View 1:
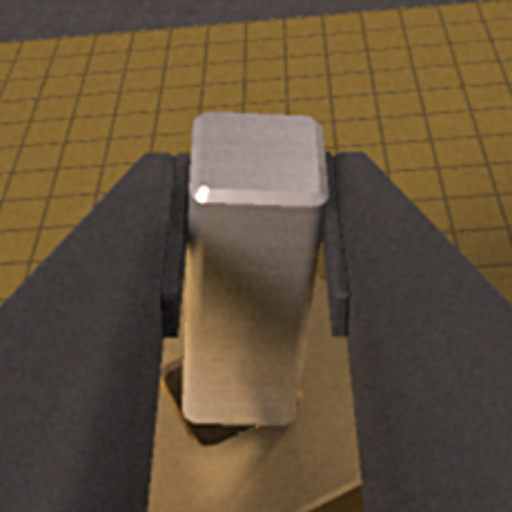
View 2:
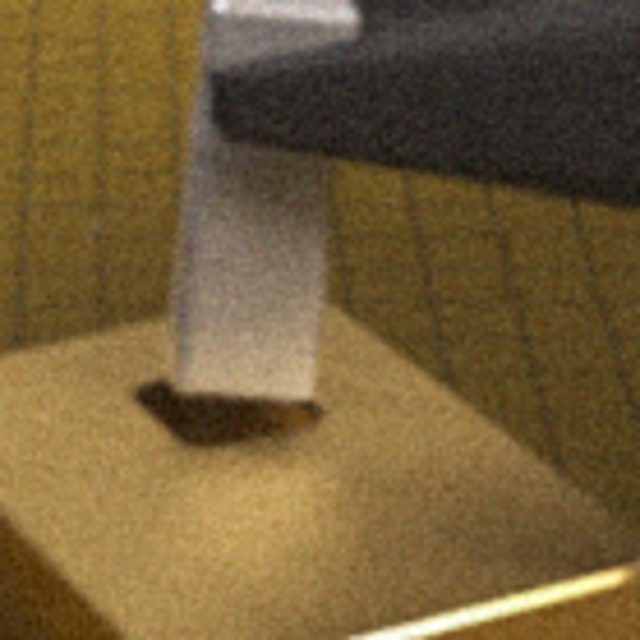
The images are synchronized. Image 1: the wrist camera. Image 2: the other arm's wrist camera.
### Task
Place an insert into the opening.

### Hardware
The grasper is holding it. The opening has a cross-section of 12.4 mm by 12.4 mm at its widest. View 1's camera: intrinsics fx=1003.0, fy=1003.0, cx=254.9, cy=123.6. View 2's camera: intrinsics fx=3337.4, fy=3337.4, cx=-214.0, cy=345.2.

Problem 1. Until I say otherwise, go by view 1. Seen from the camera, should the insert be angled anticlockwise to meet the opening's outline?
Yes
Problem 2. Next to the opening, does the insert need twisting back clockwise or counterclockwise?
counterclockwise
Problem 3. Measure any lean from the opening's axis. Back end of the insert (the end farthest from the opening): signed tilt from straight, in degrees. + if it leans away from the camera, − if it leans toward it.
-7.3°
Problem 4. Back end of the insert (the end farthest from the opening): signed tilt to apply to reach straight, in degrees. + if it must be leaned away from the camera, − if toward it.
7.3°
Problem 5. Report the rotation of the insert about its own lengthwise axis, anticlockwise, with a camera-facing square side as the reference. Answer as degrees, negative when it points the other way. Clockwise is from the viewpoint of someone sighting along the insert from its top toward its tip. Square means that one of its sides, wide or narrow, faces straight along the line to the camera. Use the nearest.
4.0
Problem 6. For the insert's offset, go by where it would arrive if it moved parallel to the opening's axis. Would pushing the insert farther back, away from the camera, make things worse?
No
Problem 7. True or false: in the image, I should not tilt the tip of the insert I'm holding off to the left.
True
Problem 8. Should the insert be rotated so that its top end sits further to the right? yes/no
no
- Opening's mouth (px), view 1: (229, 384)
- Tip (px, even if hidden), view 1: (238, 381)
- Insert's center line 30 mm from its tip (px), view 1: (256, 183)
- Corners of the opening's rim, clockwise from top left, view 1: (158, 371), (253, 329), (303, 399), (201, 447)
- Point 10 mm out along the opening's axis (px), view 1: (218, 320)
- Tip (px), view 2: (236, 382)
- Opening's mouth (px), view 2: (226, 404)
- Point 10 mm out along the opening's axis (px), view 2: (227, 298)
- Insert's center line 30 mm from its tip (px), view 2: (276, 39)
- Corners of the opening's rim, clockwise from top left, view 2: (128, 389), (254, 360), (326, 418), (196, 449)
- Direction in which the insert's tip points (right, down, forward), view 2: [-0.07, 0.95, 0.29]
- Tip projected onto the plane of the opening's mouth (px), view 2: (235, 397)
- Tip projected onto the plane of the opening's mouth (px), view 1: (240, 390)
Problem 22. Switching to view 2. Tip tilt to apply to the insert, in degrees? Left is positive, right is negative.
-5.6°
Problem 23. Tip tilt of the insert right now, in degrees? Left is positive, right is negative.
+5.6°
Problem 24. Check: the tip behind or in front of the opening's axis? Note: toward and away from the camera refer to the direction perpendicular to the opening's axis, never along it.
Behind
